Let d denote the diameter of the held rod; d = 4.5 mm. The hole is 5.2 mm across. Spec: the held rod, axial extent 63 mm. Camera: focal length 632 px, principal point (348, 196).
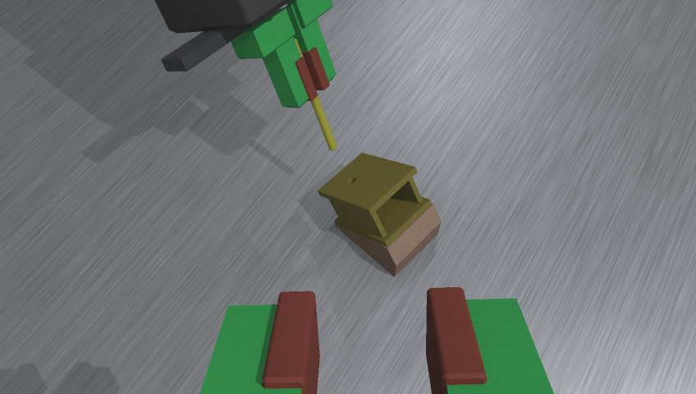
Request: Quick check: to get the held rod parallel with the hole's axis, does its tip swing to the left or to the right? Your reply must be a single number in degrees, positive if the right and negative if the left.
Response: 5
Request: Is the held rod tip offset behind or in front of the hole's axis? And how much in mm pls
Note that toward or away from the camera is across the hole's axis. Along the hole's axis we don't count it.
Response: 3.1 mm behind
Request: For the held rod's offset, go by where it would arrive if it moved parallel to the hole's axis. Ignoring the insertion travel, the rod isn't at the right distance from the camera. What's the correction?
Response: Bring it closer to the camera.
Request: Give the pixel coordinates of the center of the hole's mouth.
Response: (351, 180)
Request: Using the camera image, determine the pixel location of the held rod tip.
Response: (333, 148)
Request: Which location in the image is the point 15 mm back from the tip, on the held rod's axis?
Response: (324, 124)
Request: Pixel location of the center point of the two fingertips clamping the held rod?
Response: (311, 92)
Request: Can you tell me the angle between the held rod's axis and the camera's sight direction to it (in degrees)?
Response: 63
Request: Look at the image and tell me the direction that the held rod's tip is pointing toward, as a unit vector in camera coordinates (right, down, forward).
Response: [0.31, 0.79, 0.53]
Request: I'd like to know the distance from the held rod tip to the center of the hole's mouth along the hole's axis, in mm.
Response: 20.8
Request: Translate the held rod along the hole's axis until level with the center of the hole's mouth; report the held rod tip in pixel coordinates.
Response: (348, 178)
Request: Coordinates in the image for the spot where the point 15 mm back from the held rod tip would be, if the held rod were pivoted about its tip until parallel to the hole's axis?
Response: (321, 126)
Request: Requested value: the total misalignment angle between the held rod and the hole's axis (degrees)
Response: 5
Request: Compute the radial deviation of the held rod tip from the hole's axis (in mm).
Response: 3.2
